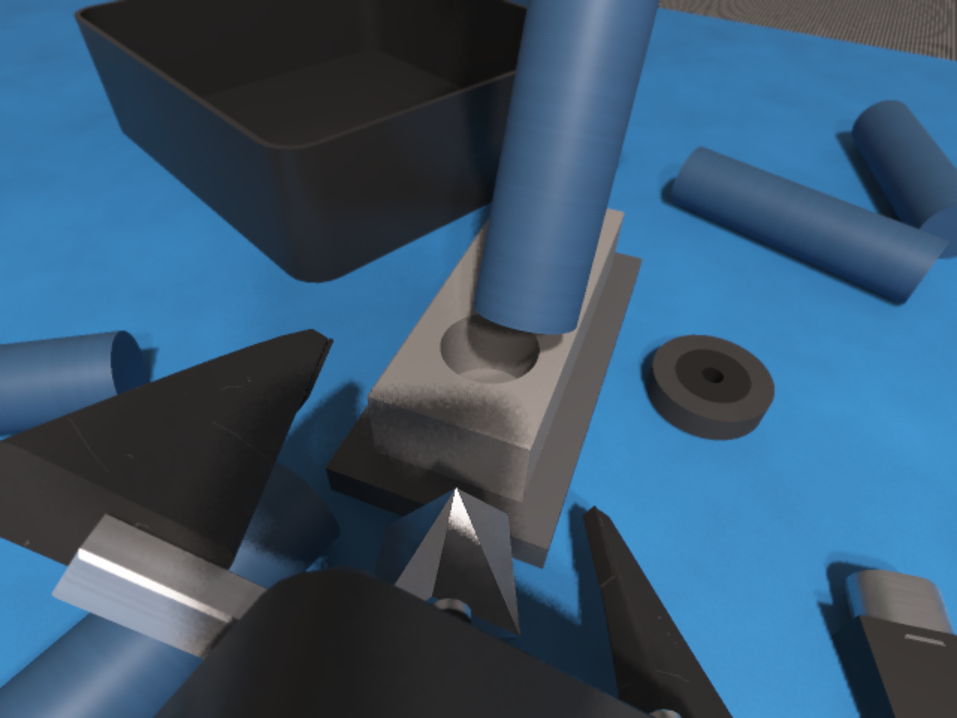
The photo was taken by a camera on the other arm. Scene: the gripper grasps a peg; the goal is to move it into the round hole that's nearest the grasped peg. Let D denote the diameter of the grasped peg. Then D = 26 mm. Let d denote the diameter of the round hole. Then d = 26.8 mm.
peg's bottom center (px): (525, 314)
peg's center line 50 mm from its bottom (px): (572, 95)
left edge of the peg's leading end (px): (473, 305)
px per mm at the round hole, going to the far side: 2.6
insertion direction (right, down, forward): [-0.02, 0.69, 0.73]
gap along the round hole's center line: 0.0145 m
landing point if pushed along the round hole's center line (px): (520, 356)

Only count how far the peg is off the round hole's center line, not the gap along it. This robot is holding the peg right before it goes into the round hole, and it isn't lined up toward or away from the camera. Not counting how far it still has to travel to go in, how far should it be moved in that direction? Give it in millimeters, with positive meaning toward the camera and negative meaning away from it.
-2.5 mm

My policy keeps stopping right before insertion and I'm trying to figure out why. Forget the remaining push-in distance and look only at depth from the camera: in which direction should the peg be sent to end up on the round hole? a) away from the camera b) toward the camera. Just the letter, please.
a

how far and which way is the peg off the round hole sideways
8.3 mm right

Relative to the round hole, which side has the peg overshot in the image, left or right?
Right

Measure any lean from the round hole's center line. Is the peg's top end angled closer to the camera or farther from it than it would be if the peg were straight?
It's angled farther from the camera.
